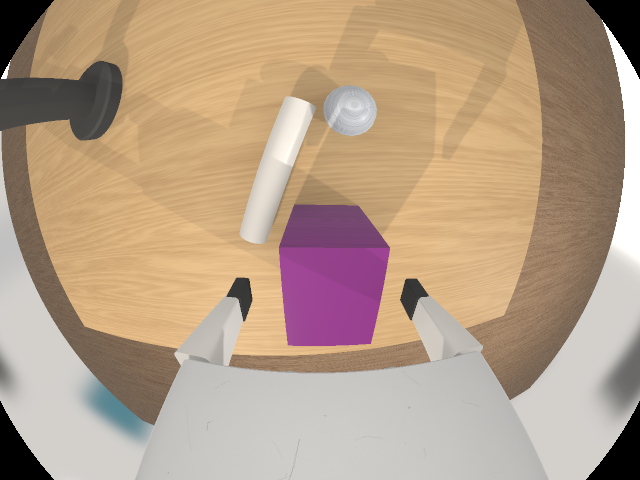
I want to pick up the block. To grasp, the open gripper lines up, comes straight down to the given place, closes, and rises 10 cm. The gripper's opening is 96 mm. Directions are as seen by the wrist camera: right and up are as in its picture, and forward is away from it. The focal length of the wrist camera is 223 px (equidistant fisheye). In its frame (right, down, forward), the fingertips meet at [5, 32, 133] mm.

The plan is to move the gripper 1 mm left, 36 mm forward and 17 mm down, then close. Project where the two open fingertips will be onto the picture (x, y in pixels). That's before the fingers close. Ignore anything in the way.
[265, 300] and [384, 300]

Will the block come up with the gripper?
Yes.

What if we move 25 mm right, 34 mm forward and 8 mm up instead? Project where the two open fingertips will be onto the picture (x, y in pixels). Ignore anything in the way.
[296, 269] and [416, 269]

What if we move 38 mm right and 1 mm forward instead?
[312, 290] and [450, 285]
